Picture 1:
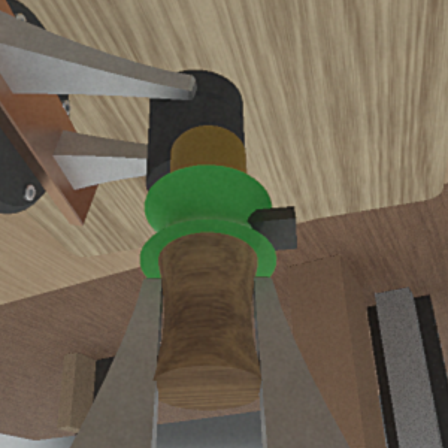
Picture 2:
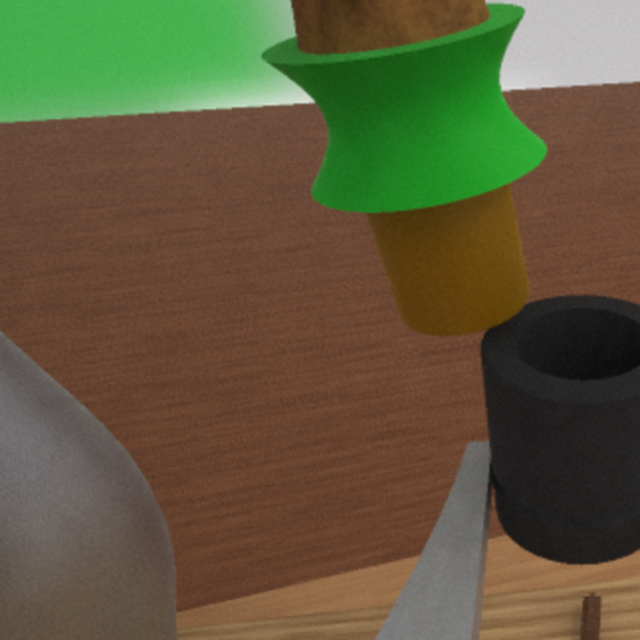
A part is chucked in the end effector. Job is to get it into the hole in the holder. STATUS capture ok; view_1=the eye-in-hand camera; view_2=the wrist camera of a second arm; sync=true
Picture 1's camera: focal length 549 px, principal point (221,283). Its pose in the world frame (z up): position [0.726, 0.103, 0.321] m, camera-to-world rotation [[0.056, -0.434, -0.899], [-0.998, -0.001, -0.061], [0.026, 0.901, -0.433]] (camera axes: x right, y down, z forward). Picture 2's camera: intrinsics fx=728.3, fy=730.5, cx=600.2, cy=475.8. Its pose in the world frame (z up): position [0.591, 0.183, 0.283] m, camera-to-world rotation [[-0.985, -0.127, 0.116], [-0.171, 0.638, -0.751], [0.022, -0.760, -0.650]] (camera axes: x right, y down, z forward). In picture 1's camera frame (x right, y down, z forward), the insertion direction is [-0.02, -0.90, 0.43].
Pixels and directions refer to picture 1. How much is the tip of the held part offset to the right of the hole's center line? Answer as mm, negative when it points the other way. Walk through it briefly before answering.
Leading end at (208,153), hole at (196,187)
Gap along the axis ≈ 2.1 mm
Pushed straight in, it lands at (208,146)
Its miss has a component of 12.2 px right
Scale that way ≈ 3.99 px/mm
Offset = 12.2 / 3.99 = 3.1 mm
Answer: 3.1
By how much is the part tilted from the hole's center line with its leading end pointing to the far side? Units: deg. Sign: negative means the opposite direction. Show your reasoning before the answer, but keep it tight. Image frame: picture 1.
If it were straight, the part would be seen about 51° from end-on
It's seen about 43° from end-on
Its back end leans 51 - 43 = 8° to the near side, so its leading end points to the far side
Answer: 8
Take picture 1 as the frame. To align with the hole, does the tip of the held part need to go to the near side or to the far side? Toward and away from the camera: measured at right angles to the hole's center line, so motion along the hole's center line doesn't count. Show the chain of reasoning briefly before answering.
Picture 1: leading end at (208,153), hole at (196,187)
Picture 2: leading end at (465,304), hole at (583,341)
Let g be the gap along the axis, d the offset away from picture 1's camera, and s the offset to the right in picture 1
s ≈ 3.1 mm
In picture 1 it looks -7.9 mm out along the axis: 0.81 g + 0.58 d - 0.01 s = -7.9
In picture 2 it looks -15.8 mm across the axis (right is positive): 0.99 d + 0.16 s = -15.8
Solving: g = 2.1 mm, d = -16.5 mm
Answer: Far side
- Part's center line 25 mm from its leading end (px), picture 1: (208,237)
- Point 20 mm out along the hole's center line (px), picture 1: (196,253)
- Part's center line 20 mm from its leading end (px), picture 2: (425,147)
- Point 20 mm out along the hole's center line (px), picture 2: (585,185)
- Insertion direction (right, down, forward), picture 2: [-0.02, 0.75, 0.66]
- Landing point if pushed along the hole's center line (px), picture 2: (467,318)
